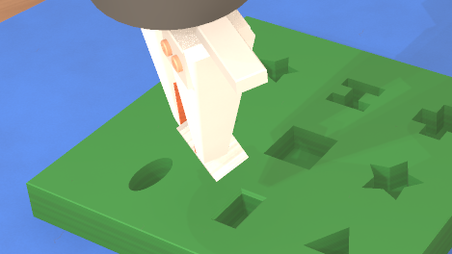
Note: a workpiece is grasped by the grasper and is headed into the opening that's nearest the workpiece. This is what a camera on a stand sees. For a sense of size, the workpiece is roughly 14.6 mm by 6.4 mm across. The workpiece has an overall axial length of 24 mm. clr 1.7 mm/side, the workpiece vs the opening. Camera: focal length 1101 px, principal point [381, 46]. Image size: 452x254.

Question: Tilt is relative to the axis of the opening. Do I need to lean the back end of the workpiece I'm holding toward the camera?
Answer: Yes.

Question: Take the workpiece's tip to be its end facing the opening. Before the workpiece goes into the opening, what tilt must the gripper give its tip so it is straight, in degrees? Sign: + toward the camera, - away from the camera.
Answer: -14°

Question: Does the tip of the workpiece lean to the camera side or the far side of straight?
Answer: It leans to the camera side, by 14°.

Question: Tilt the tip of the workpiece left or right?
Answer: Left

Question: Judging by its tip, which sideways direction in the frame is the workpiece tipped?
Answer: Right

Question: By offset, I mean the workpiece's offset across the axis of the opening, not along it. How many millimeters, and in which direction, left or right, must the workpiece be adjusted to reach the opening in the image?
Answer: 1.4 mm, right

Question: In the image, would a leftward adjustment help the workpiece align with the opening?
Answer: No

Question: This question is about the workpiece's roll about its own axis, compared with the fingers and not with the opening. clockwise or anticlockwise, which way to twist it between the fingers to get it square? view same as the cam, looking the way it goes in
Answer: clockwise

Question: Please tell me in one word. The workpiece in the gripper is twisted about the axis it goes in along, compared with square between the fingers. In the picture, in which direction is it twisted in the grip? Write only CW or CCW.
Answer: CCW

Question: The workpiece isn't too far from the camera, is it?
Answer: No, it isn't.

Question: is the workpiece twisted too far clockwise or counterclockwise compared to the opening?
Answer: clockwise

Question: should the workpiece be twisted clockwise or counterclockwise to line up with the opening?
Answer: counterclockwise
